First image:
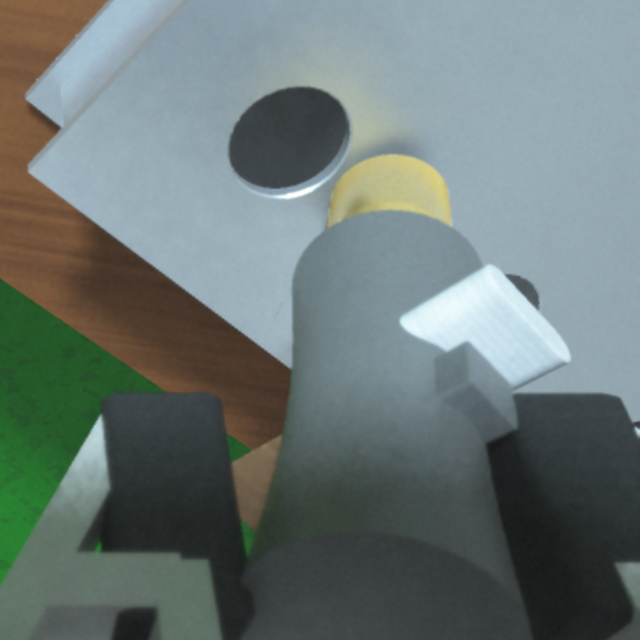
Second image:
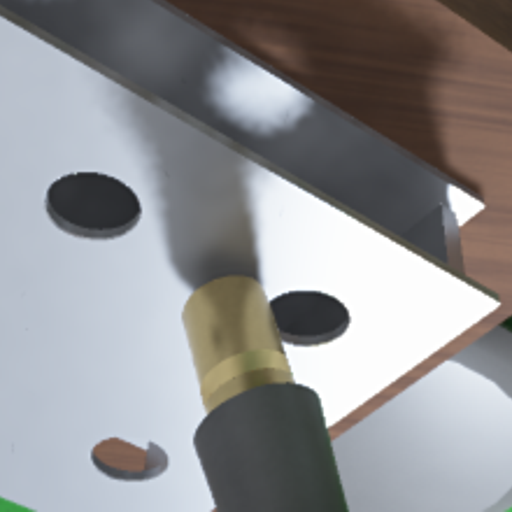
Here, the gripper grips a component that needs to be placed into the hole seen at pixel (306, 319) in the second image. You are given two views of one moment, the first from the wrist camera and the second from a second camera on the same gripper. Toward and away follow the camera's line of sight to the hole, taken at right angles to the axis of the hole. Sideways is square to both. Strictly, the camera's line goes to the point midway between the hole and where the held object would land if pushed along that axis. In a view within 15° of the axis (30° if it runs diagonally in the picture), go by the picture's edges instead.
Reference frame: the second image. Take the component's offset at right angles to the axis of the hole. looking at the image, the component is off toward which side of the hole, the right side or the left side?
the left side

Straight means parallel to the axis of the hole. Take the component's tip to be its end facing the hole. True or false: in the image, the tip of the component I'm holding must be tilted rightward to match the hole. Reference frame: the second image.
True

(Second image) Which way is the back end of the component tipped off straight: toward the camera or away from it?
The back end is tipped away from the camera.

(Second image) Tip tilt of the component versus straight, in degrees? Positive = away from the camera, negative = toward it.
-2°

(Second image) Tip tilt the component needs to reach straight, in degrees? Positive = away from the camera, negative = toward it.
+2°

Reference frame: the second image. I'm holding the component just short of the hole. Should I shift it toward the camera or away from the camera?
I should shift it away from the camera.

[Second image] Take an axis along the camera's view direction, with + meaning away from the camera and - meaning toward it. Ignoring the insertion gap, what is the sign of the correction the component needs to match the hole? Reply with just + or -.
+
